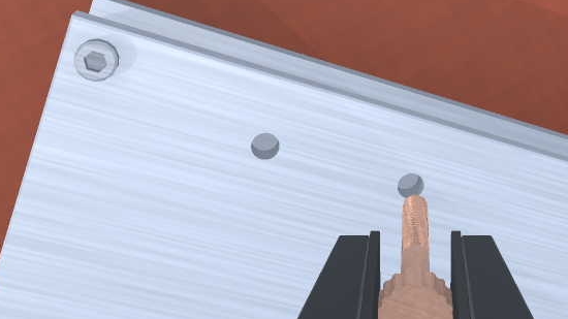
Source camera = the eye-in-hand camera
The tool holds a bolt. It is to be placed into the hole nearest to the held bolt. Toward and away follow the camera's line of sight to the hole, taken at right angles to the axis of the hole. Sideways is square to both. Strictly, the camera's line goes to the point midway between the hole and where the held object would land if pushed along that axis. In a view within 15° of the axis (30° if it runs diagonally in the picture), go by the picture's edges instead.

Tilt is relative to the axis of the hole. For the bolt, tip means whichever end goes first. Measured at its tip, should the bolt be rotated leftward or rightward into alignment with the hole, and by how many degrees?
Leftward, 11°

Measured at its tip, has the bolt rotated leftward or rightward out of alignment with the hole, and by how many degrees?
Rightward, 11°

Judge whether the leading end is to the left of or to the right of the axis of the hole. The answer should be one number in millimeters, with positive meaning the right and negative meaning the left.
-0.8

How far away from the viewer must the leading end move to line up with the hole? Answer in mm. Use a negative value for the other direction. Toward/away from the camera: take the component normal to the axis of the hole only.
2.2

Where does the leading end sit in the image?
(415, 205)

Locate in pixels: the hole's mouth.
(410, 186)

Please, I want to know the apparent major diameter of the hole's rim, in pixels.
27 px

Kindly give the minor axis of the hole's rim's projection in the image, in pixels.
25 px

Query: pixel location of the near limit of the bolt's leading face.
(409, 195)

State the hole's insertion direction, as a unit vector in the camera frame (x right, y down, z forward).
[-0.20, -0.20, 0.96]

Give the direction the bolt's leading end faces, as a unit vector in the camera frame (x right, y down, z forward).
[0.00, -0.23, 0.97]

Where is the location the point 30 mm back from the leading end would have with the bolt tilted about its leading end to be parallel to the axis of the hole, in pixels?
(462, 298)

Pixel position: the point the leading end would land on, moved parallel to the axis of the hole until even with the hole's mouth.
(401, 178)

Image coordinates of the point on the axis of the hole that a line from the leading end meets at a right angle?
(425, 214)
